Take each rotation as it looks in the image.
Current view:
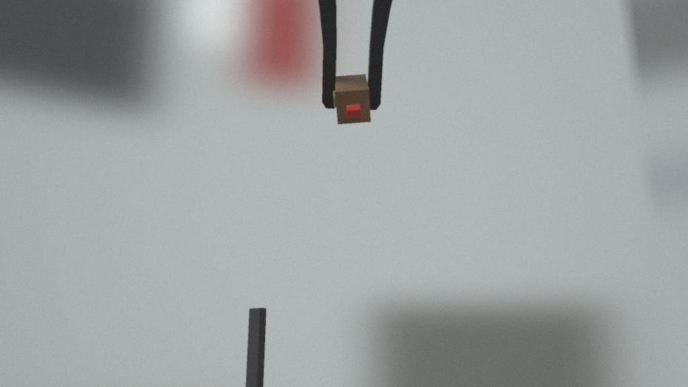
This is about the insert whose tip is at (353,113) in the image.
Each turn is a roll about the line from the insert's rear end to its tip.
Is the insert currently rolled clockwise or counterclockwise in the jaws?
Counterclockwise
